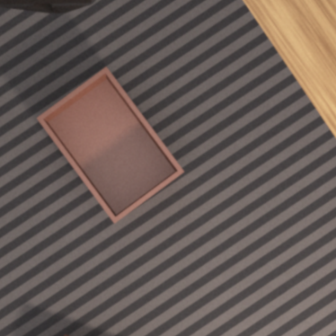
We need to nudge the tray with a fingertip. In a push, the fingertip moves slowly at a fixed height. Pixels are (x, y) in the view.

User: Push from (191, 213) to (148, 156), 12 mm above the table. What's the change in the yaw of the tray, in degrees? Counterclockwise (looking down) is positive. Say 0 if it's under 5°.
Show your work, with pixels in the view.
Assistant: In the view, it goes mostly up.
The center of mass is at (111, 146).
The push's line passes right of the center of mass.
Pushing up, right of the center of mass, turns it counterclockwise.
Answer: 10
